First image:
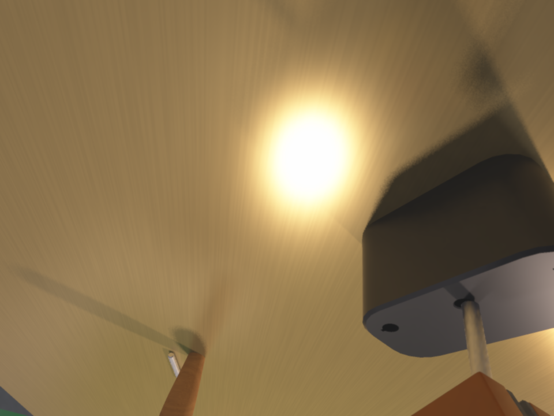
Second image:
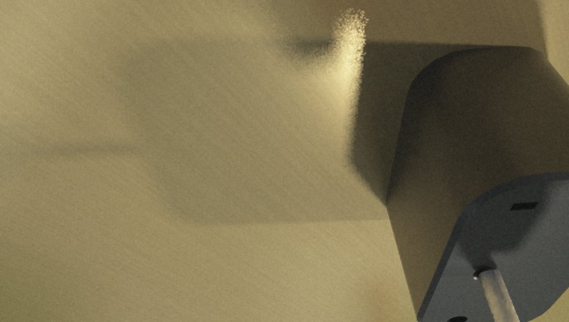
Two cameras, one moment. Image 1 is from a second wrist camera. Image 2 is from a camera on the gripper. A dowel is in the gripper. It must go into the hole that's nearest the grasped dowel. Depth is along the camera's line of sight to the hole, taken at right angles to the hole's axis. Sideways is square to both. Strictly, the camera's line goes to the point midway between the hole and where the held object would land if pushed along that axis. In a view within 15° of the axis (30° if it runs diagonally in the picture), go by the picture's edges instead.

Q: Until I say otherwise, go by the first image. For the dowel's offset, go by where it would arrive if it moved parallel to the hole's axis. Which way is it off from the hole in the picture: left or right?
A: Right
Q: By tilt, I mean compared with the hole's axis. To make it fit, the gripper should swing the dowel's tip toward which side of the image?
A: Left
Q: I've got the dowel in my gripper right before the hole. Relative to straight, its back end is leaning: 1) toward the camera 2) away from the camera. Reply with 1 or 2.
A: 2
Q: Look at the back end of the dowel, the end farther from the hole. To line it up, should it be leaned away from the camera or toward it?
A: Toward it
